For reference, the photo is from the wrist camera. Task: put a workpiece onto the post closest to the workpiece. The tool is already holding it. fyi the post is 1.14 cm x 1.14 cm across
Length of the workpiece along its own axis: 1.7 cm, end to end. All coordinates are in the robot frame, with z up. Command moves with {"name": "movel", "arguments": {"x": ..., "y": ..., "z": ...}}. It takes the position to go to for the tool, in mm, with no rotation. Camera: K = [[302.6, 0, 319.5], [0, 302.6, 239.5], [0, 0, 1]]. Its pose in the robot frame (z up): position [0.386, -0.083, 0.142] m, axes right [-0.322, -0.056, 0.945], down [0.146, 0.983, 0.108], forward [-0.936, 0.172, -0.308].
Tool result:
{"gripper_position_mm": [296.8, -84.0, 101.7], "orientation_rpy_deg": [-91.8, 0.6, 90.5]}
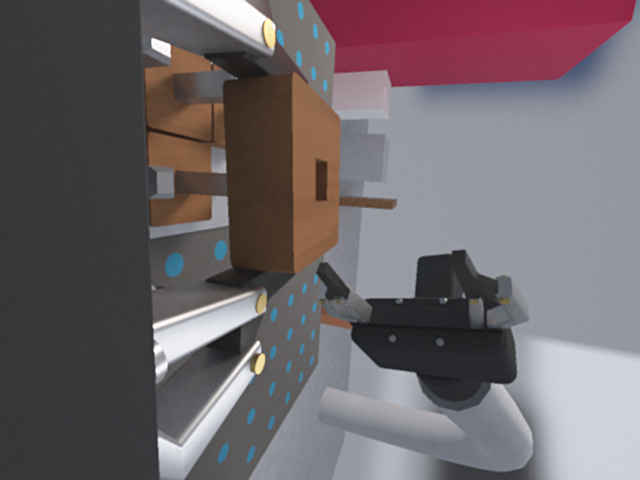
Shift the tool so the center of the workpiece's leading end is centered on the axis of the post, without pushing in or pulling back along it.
{"name": "movel", "arguments": {"x": 293.9, "y": -81.4, "z": 101.7}}
